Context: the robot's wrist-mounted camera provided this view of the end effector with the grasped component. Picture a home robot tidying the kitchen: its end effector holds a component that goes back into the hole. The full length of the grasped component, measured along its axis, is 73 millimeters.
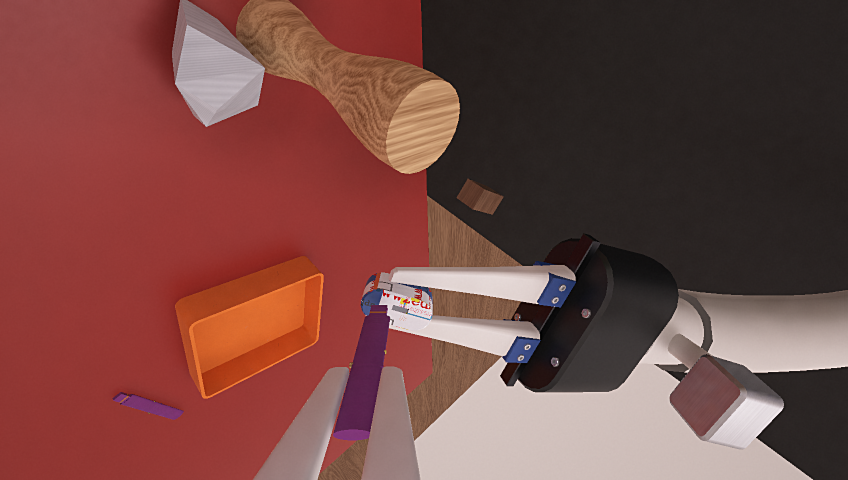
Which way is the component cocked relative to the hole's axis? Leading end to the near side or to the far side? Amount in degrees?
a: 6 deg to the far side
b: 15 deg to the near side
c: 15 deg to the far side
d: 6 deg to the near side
a

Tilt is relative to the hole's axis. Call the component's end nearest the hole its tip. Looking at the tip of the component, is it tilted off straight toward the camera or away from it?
Away

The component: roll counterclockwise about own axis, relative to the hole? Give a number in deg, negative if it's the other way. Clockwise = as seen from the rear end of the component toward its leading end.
19

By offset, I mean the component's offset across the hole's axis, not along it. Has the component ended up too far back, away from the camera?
No

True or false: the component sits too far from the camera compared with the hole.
False

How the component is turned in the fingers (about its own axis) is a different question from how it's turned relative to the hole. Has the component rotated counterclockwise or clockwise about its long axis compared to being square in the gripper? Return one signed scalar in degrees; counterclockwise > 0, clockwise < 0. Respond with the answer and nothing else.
0

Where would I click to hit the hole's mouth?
(400, 309)

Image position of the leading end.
(379, 307)

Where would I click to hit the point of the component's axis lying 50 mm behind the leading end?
(364, 380)

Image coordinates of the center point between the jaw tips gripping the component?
(365, 371)

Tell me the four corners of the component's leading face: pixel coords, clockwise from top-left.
(371, 304), (387, 304), (387, 309), (371, 309)

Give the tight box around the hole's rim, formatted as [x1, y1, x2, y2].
[391, 304, 409, 314]

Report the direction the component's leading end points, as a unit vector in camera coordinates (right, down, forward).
[0.00, -0.31, 0.95]

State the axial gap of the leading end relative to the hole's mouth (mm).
3 mm

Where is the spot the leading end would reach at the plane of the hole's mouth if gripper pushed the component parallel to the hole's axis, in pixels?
(380, 303)

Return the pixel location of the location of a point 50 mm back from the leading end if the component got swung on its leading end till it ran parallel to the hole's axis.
(361, 393)

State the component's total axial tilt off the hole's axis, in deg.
6 deg
